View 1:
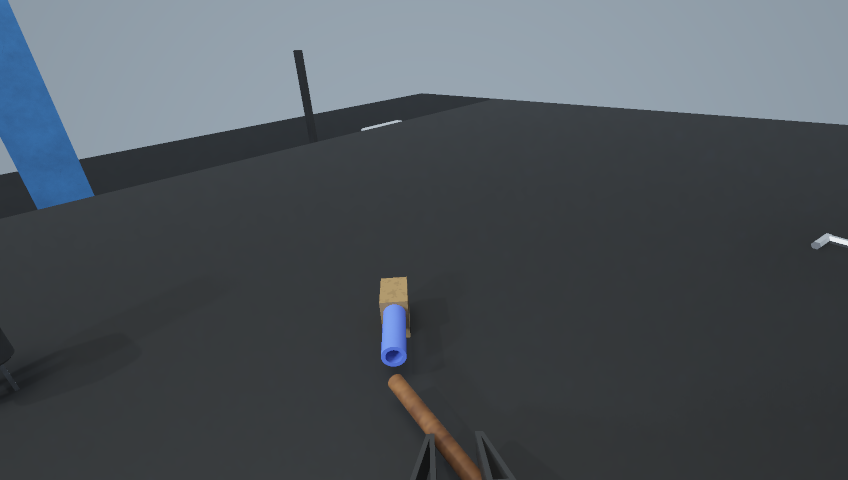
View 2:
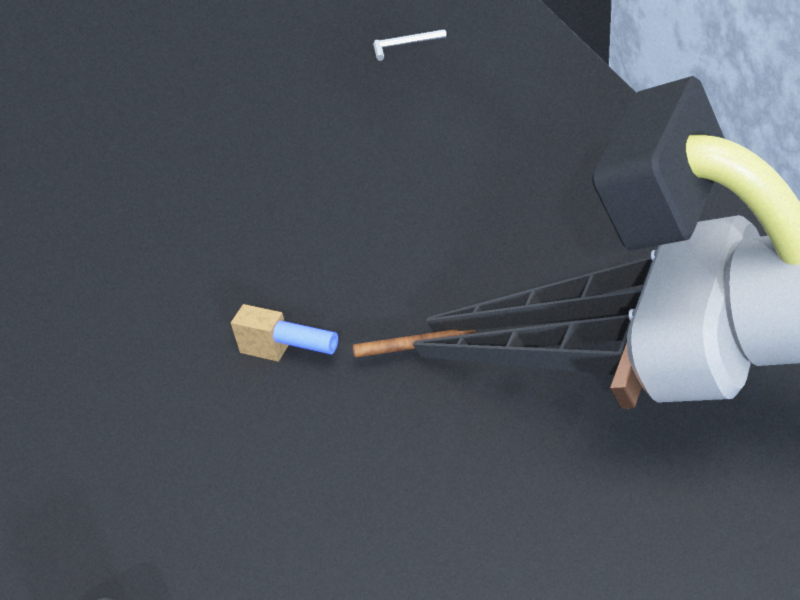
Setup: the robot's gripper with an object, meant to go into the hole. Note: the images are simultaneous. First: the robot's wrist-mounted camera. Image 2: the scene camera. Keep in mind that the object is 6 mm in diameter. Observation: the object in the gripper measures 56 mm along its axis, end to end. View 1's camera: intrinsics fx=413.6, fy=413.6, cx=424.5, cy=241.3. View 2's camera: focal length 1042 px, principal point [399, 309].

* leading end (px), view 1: [394, 379]
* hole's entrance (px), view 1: [393, 356]
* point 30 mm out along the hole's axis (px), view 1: [392, 421]
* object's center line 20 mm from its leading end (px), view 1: [425, 418]
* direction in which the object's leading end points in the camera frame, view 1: [-0.57, -0.41, 0.71]
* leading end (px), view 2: [353, 351]
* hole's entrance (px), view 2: [333, 343]
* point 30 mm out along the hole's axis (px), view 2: [394, 357]
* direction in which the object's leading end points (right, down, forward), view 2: [-0.98, 0.14, -0.11]
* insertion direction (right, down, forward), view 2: [-0.93, -0.19, 0.33]
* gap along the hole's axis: 9.6 mm
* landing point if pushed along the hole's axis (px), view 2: [333, 346]
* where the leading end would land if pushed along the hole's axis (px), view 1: [394, 361]
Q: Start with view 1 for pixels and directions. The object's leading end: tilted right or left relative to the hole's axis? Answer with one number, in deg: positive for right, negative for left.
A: -32
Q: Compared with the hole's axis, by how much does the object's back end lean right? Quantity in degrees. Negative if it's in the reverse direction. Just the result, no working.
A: 32
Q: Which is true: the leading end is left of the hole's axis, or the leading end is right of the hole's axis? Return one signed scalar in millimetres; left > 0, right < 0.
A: -0.2
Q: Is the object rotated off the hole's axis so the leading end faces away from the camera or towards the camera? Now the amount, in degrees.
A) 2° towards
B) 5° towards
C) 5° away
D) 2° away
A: A
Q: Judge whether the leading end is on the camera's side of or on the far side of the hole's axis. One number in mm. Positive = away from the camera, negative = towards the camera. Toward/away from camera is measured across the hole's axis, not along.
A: 2.3
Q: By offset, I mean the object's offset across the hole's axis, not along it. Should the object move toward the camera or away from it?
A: toward
